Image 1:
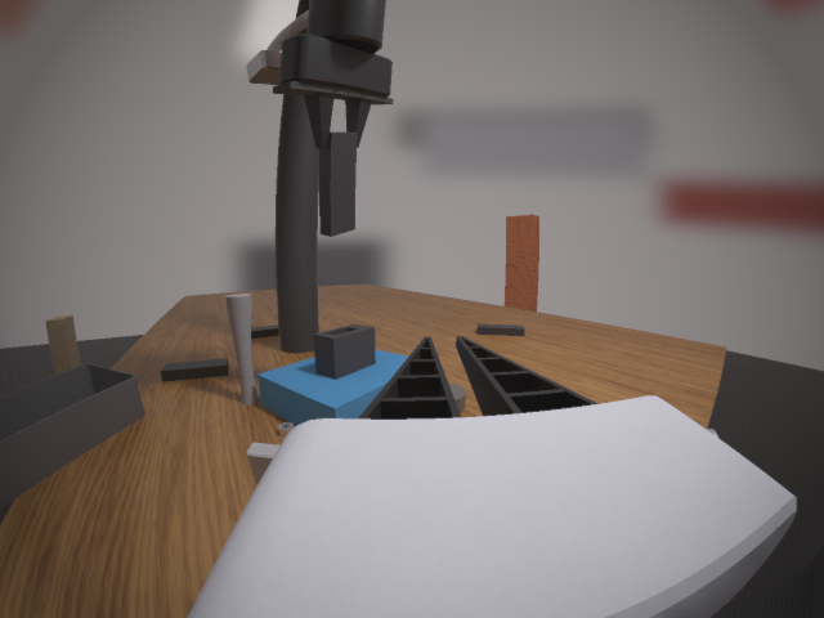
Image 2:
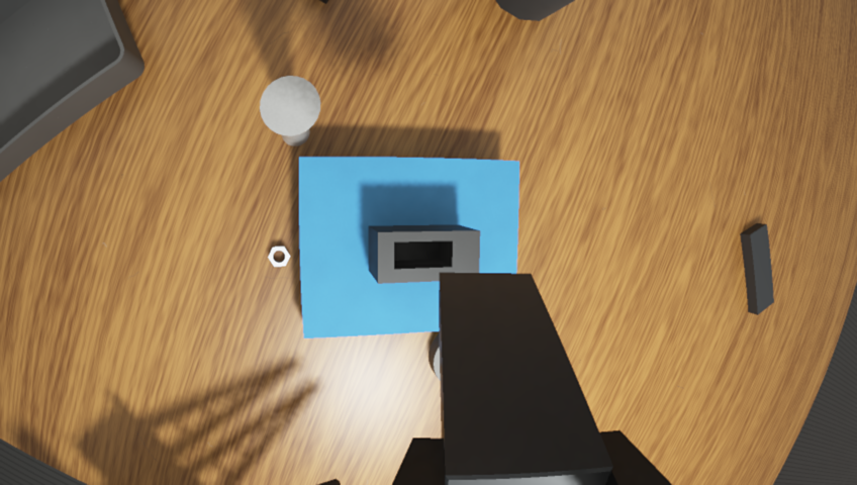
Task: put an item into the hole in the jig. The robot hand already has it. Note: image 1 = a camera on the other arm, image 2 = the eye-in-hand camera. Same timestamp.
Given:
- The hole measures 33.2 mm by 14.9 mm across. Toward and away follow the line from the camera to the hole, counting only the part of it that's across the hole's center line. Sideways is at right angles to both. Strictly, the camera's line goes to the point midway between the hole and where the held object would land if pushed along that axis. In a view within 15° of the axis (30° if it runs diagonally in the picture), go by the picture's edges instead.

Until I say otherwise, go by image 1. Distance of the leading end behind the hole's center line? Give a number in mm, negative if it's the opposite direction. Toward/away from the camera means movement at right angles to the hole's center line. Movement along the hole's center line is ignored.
-0.2
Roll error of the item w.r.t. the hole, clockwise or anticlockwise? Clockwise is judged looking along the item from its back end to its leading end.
Anticlockwise
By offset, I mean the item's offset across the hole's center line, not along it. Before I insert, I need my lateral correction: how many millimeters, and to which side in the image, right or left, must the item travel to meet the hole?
1.8 mm, right
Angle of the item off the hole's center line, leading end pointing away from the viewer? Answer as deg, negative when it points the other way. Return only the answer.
20
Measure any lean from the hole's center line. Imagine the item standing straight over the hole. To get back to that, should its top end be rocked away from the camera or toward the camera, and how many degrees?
Away from the camera, 20 degrees.
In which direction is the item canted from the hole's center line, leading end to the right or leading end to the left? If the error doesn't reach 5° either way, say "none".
none
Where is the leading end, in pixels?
(337, 232)
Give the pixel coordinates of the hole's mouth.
(341, 331)
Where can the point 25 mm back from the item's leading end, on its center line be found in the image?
(337, 206)
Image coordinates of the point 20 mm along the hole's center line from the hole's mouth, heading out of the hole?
(340, 310)
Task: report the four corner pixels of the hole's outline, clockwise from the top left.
(323, 333), (347, 327), (358, 329), (334, 335)
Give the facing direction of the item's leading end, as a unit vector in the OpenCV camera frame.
[-0.06, 0.88, 0.48]
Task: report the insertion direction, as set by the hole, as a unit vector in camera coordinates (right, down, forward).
[0.00, 0.99, 0.15]
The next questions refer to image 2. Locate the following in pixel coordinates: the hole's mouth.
(423, 254)
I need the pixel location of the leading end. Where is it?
(484, 290)
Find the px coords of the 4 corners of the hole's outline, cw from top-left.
(394, 242), (452, 240), (452, 267), (394, 269)
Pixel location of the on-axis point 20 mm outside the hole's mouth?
(433, 260)
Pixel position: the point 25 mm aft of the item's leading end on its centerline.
(491, 325)
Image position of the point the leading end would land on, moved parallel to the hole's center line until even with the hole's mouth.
(421, 252)
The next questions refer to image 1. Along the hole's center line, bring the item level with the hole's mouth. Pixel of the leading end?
(339, 331)
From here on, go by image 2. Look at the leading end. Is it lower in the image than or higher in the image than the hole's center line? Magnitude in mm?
0.2 mm higher
